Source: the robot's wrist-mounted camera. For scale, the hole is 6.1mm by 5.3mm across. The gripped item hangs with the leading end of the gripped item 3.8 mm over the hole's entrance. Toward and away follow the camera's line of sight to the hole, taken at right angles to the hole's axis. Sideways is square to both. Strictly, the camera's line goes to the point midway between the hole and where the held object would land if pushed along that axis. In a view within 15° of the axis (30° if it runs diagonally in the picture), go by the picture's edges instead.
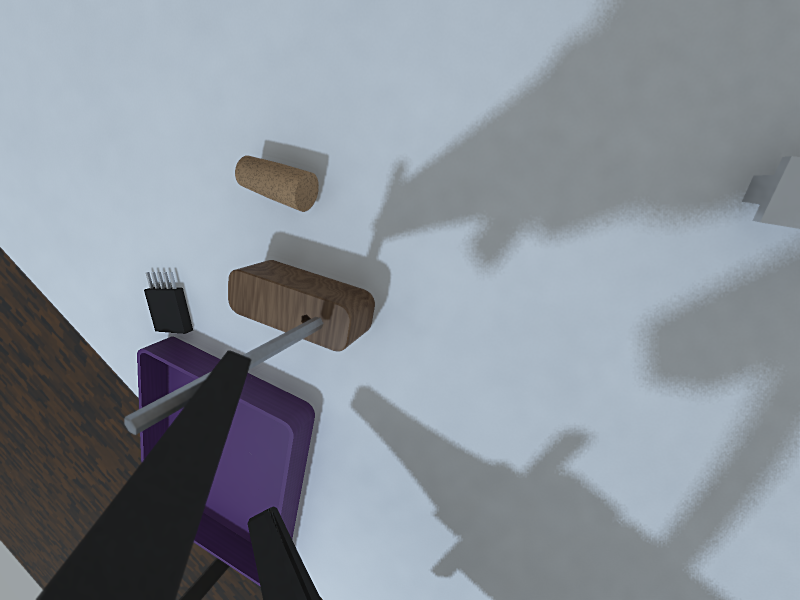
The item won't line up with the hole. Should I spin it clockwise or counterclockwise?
Spin it 18° counterclockwise.

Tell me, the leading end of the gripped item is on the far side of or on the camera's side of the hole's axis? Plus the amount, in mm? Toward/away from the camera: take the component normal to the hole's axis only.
Camera's side, 8.9 mm

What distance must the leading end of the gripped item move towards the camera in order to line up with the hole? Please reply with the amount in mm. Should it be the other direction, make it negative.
-8.9

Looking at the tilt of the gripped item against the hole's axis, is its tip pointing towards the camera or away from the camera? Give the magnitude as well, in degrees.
Towards, 9°

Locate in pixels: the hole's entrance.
[306, 320]

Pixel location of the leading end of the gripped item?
[319, 322]

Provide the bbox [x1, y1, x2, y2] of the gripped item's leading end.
[314, 316, 323, 327]

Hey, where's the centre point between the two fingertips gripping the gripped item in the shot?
[232, 370]

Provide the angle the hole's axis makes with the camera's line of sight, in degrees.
40°

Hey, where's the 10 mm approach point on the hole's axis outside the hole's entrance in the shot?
[292, 328]

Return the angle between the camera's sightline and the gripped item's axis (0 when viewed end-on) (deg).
48°

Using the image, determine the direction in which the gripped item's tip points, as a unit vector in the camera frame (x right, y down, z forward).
[0.50, -0.33, 0.80]

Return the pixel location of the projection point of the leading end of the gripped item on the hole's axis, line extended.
[301, 323]

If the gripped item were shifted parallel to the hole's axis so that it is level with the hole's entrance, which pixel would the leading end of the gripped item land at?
[323, 319]

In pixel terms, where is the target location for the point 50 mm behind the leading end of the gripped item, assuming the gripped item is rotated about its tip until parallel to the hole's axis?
[232, 374]

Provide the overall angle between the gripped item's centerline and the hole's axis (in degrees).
9°
